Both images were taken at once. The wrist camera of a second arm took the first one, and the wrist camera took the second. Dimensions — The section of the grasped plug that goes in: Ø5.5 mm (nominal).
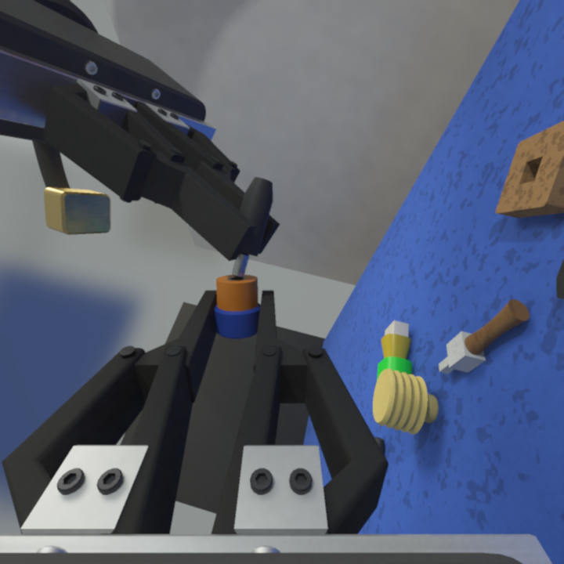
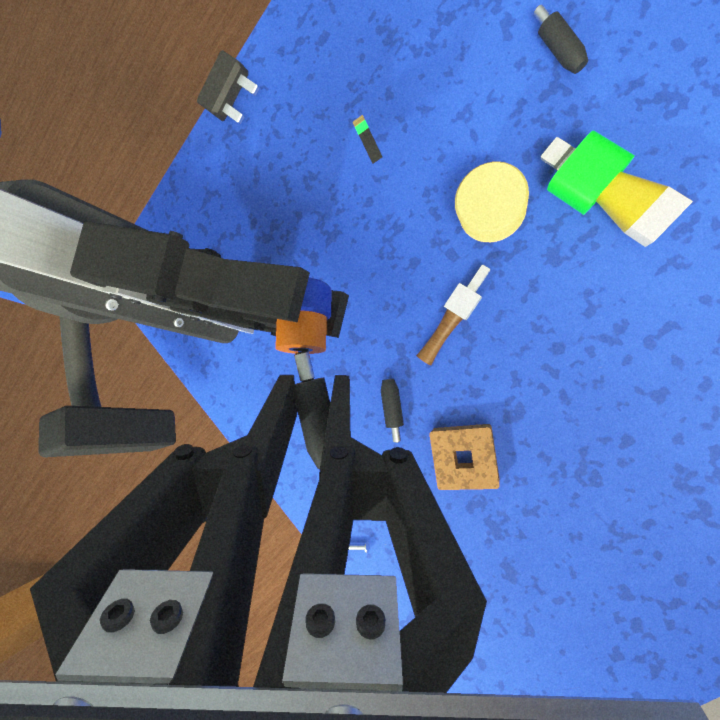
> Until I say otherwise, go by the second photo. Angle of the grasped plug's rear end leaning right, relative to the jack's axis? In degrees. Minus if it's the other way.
15

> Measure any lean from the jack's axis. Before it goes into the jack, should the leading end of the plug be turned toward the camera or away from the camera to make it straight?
away

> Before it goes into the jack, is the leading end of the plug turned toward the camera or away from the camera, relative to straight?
toward

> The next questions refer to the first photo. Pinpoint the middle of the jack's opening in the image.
(237,278)

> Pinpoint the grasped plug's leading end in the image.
(237,277)

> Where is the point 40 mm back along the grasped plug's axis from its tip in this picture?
(261,186)

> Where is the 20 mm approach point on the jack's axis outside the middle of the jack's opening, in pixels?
(235,232)

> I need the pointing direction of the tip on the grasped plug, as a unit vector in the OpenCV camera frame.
[-0.28, 0.96, 0.10]

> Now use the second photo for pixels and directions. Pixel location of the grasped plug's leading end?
(300,351)

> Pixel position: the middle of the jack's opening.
(300,349)

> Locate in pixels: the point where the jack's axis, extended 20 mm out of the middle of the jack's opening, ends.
(298,405)

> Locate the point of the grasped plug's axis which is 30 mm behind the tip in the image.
(320,432)

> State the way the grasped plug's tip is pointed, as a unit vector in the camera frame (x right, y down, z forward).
[-0.23, -0.97, -0.03]

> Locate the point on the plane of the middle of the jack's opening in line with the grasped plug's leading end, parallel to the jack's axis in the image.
(301,349)

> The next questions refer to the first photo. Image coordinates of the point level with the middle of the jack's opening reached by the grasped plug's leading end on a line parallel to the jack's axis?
(237,278)
